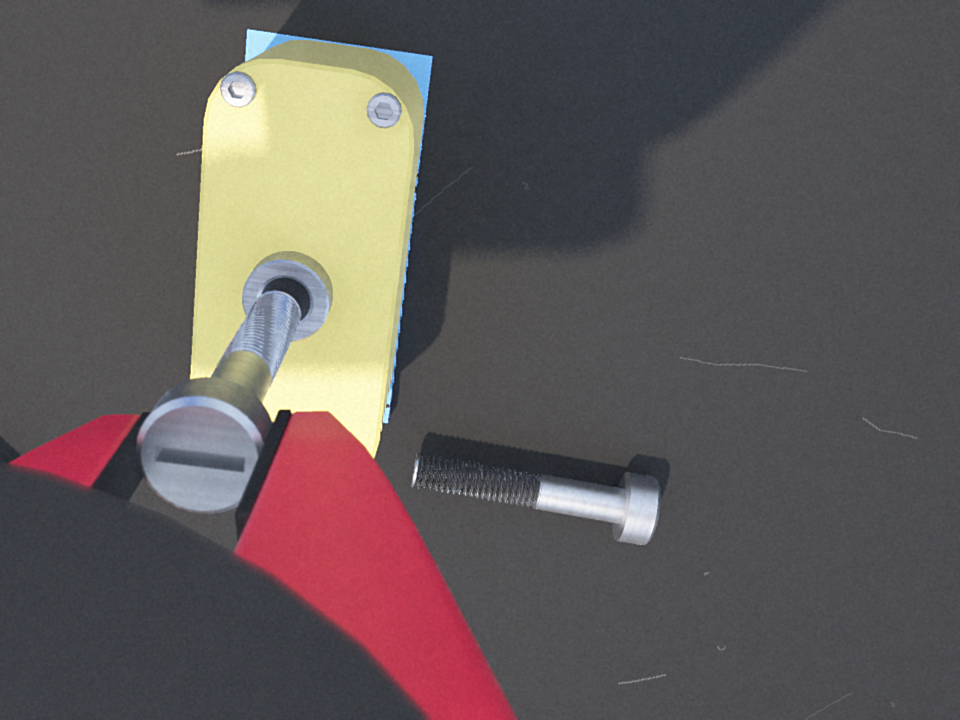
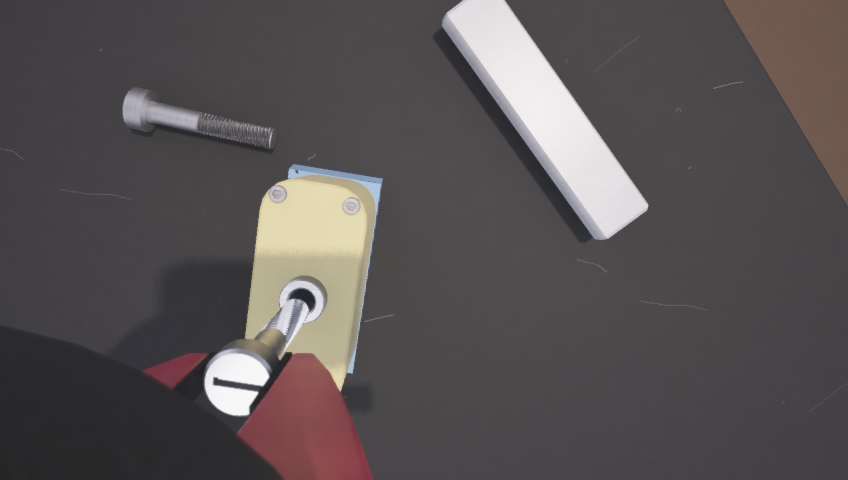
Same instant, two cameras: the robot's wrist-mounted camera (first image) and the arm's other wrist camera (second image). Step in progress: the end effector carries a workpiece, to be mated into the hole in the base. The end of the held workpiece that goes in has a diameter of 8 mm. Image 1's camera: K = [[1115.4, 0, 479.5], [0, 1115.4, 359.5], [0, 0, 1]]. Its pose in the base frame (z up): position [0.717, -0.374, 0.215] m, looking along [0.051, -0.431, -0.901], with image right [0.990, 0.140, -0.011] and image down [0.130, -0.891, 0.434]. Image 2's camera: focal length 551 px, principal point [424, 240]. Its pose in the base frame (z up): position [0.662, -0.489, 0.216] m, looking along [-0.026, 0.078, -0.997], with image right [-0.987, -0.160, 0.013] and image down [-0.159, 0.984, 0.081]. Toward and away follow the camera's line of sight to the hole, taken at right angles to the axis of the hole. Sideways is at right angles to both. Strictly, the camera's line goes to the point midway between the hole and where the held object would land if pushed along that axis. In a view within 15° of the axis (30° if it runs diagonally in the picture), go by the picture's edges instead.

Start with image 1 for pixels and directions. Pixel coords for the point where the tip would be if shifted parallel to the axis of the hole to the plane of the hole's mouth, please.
[284, 298]
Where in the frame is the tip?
[277, 313]
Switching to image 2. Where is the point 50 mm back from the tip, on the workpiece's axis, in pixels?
[242, 378]
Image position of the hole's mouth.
[301, 302]
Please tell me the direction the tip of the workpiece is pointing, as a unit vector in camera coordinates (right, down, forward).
[0.00, -0.16, 0.99]
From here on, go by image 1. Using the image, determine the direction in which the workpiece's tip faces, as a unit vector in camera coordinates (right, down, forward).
[0.00, -0.36, 0.93]
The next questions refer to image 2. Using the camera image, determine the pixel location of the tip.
[296, 310]
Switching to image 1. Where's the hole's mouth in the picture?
[285, 302]
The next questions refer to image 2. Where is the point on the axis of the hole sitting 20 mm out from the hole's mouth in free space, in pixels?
[285, 321]
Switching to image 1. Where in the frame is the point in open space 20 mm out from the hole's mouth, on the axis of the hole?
[263, 343]
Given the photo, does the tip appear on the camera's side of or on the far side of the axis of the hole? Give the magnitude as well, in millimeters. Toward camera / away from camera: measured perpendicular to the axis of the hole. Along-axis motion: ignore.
camera's side, 1 mm
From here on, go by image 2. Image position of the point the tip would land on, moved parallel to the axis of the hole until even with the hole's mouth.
[301, 303]
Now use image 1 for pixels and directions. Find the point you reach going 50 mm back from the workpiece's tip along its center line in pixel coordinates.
[206, 447]
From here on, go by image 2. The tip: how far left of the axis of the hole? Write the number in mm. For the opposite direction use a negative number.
0
